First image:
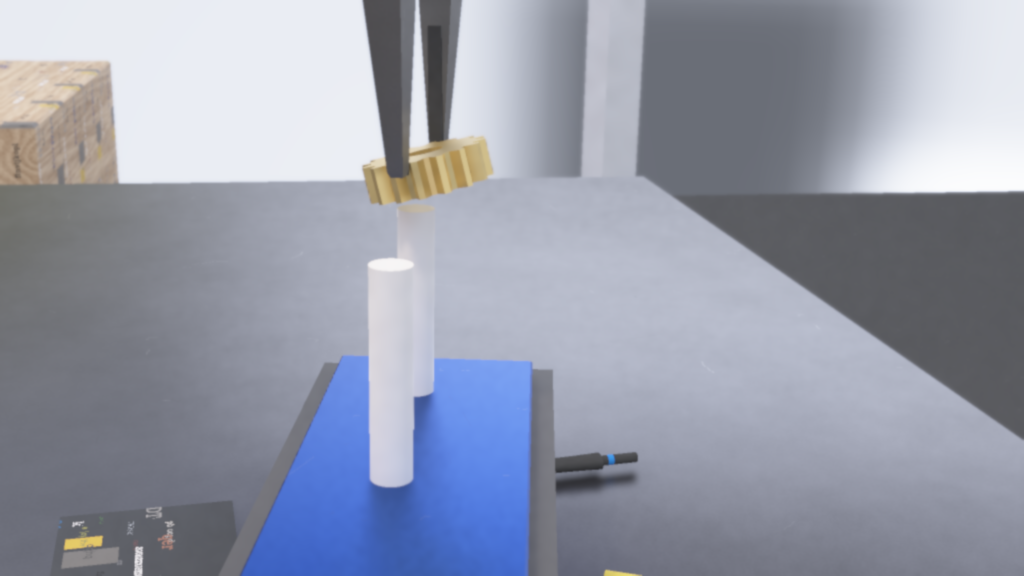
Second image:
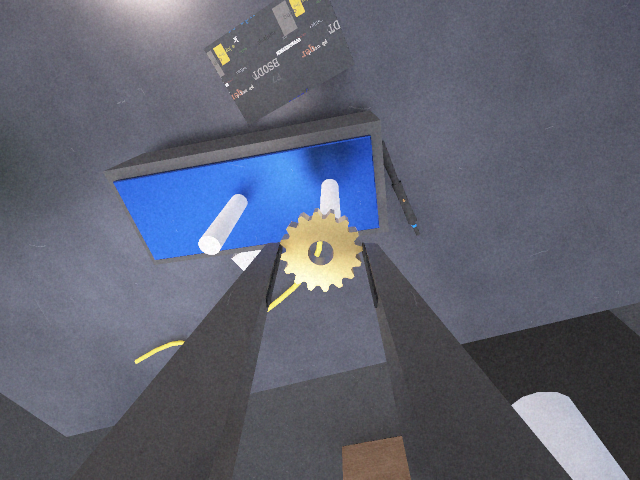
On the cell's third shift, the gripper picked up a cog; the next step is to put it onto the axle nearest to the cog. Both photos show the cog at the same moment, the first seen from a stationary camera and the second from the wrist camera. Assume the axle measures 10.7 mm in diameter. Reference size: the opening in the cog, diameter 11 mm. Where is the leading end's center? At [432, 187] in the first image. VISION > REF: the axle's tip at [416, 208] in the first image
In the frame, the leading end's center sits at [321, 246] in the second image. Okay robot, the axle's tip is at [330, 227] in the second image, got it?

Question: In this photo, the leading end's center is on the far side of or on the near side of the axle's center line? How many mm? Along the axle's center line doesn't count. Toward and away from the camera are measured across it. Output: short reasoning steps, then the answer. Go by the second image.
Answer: The second image: leading end at [321, 246], axle at [330, 227]
The first image: leading end at [432, 187], axle at [416, 208]
Let g be the gap along the axis, d the offset away from the second image's camera, and s the offset to the right in the second image
s ≈ -3.8 mm
In the second image it looks 8.4 mm out along the axis: 0.47 g + 0.88 d + 0.03 s = 8.4
In the first image it looks 5.9 mm out along the axis: 0.97 g - 0.06 d + 0.21 s = 5.9
Solving: g = 7.3 mm, d = 5.8 mm
=> 5.8 mm to the far side
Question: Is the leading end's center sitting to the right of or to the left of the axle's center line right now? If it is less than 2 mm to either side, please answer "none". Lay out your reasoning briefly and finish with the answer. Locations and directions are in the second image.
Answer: Leading end at [321, 246], axle at [330, 227]
Gap along the axis ≈ 7.3 mm
Pushed straight on, it lands at [321, 238]
Its miss has a component of 8.1 px left
Scale that way ≈ 2.11 px/mm
Offset = 8.1 / 2.11 = 3.8 mm
=> left
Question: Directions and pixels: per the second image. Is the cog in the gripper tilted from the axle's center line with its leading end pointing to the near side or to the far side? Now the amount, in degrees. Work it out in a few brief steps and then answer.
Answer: Leading end at [321, 246]
10 mm back along its center line: [320, 253]
If it were straight, that would be at [321, 258]
The difference has a component of 4.9 px to the near side
At about 1.97 px/mm, that's 4.9 / 1.97 = 2.5 mm
Its back end leans asin(2.5 / 10) = 14° that way, so its leading end points to the far side
=> 14 degrees to the far side
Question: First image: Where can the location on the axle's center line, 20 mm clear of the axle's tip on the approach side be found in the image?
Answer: [416, 138]
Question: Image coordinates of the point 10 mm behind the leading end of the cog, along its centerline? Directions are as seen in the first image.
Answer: [423, 152]
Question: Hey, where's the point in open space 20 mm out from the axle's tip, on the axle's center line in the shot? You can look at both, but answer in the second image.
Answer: [330, 250]
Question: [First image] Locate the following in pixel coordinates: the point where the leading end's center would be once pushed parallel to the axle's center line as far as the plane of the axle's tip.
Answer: [431, 212]
